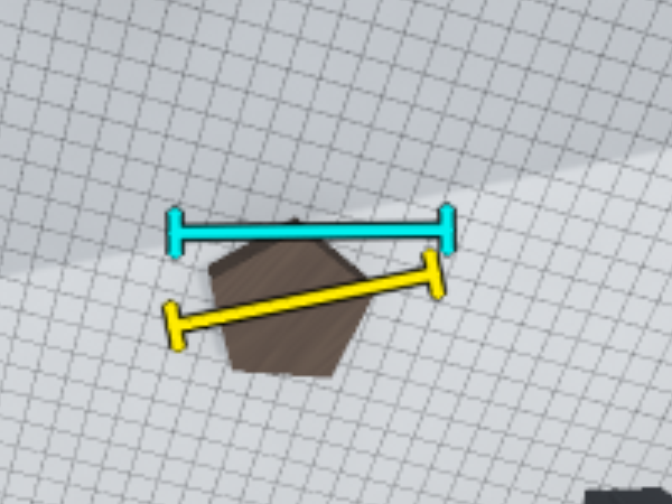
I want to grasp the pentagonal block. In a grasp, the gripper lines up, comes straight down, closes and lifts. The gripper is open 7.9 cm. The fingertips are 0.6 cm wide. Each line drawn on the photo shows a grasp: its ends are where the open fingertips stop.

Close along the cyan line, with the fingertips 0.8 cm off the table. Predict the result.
It slips out as the fingers close.
